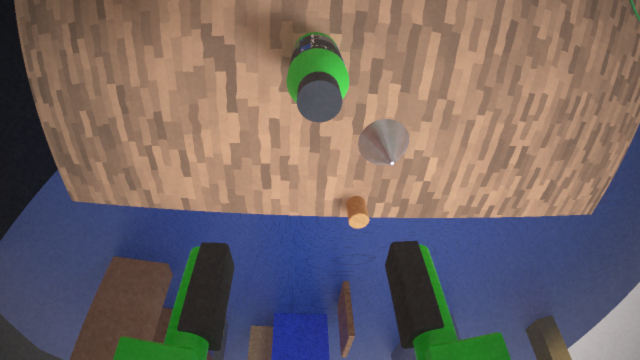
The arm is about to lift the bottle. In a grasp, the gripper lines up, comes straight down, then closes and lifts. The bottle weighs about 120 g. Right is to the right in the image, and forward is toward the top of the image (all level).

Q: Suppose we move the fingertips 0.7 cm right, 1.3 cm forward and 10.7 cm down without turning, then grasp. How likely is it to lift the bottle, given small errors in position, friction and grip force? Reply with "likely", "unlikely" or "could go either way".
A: could go either way

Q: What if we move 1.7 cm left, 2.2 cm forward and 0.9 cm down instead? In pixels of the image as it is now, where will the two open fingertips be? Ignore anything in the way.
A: [178, 193] and [340, 193]

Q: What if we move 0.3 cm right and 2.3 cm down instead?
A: [249, 212] and [384, 211]

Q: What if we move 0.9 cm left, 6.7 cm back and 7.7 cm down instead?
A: [257, 231] and [338, 231]

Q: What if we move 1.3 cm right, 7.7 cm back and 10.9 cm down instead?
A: [291, 210] and [362, 209]

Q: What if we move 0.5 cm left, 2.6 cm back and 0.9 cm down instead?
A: [236, 276] and [363, 275]

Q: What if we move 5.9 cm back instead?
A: [257, 328] and [368, 327]

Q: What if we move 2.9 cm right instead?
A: [312, 255] and [458, 248]

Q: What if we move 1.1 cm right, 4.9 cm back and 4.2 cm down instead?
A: [281, 253] and [380, 251]
